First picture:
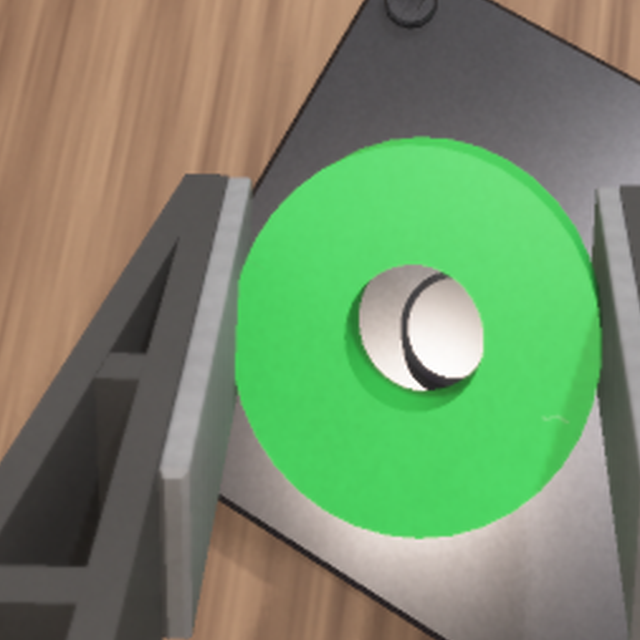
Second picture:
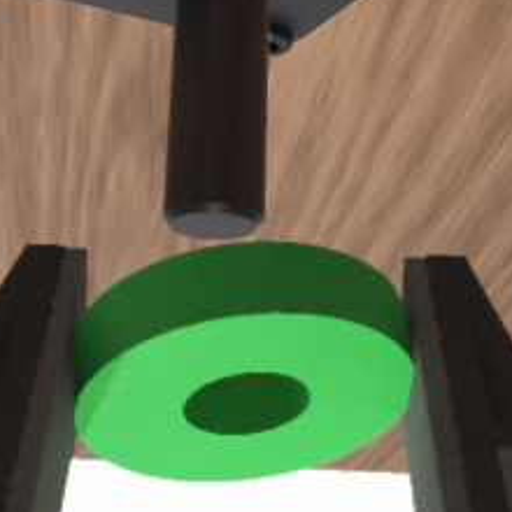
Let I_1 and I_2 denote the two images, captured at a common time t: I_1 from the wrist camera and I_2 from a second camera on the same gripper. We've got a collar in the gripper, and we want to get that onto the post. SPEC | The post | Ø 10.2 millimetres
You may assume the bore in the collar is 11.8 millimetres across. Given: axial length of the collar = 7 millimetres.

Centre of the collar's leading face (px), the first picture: [424, 319]
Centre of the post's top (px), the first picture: [454, 326]
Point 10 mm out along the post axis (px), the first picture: [456, 319]
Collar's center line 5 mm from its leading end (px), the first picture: [417, 332]
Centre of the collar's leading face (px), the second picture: [239, 332]
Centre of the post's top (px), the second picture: [213, 226]
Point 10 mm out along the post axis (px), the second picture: [209, 331]
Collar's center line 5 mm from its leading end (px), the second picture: [244, 382]
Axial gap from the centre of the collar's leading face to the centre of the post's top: 10 mm
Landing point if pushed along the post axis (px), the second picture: [242, 227]
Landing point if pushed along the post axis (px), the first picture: [424, 327]

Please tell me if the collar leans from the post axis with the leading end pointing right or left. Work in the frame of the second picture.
Left

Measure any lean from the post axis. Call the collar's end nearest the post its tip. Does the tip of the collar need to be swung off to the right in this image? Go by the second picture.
Yes.

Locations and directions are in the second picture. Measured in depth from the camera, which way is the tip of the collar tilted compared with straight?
Away from the camera

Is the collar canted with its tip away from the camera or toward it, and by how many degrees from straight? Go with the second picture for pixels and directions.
Tip away from the camera, 15°

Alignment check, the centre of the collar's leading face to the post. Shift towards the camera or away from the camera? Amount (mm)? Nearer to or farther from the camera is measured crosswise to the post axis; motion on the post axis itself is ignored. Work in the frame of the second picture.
0 mm
